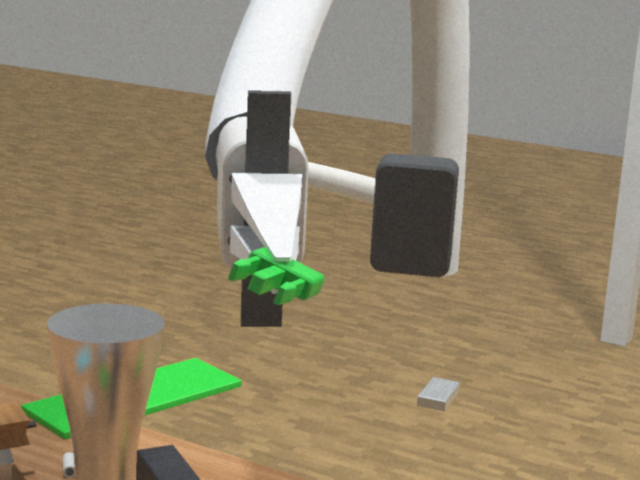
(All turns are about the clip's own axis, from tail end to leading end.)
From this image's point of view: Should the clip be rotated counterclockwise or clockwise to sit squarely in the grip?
Counterclockwise
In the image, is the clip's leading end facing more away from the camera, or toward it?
Toward
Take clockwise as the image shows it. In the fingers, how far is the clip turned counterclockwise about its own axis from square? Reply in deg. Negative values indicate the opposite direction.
-15.7
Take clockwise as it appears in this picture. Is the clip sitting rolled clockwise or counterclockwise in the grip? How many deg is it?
15.7° clockwise
